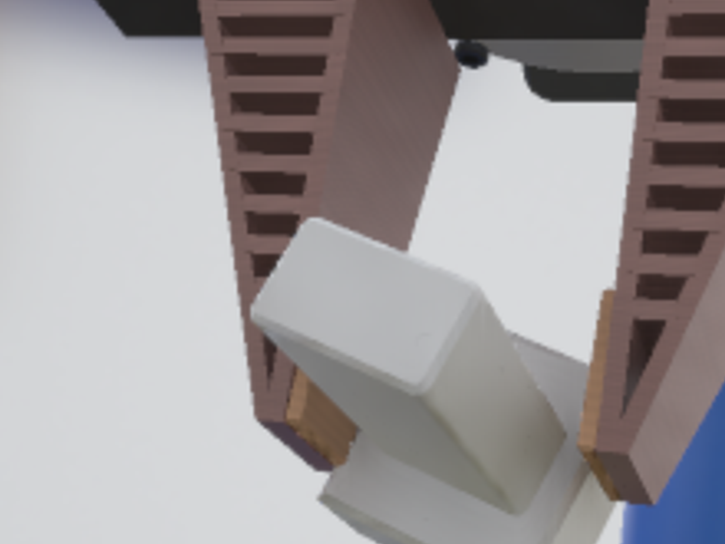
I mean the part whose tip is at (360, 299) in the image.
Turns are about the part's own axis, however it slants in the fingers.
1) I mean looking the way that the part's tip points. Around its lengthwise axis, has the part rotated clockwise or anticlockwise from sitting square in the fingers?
Anticlockwise
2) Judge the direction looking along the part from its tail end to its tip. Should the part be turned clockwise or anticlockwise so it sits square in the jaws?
Clockwise
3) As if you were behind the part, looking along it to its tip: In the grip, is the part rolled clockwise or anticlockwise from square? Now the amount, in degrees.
19.0 deg anticlockwise
